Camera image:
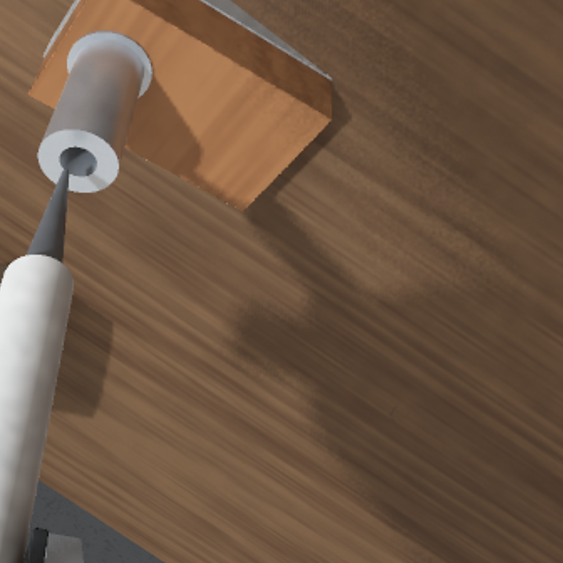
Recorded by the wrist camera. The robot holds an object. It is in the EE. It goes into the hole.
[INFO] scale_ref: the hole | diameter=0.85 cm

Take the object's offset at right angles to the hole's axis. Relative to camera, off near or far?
Near
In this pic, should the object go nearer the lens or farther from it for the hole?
Farther
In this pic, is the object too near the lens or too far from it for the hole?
Too near
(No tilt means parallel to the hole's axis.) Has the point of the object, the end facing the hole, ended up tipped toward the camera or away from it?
Away from it
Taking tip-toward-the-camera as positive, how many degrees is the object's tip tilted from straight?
-11 degrees
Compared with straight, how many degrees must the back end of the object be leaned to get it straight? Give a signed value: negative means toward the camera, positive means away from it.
+11°
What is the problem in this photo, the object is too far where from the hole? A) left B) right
A
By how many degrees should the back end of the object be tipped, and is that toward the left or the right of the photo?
3°, toward the left.
